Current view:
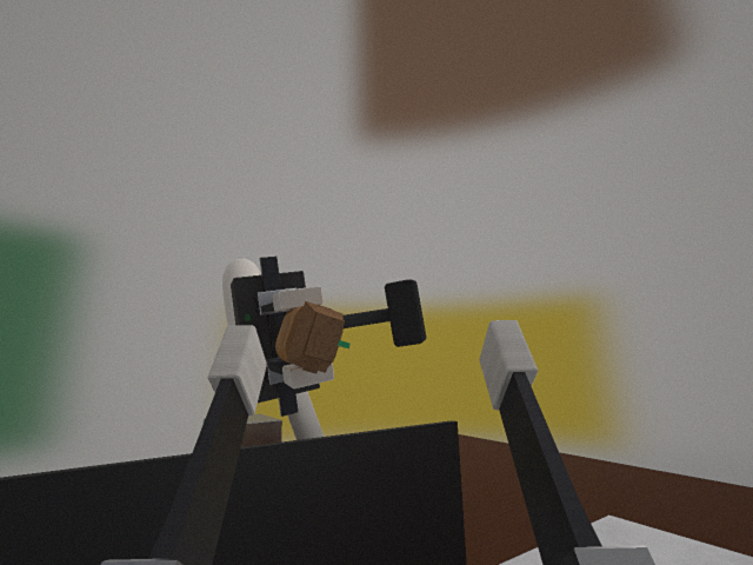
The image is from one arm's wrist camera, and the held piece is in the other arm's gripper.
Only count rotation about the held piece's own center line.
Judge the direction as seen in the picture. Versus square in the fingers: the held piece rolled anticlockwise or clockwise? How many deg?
clockwise, 26°
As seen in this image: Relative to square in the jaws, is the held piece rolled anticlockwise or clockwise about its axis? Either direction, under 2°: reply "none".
clockwise
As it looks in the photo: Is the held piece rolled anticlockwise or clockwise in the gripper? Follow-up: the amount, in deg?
clockwise, 26°
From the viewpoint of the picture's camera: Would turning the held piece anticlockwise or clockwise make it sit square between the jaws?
anticlockwise
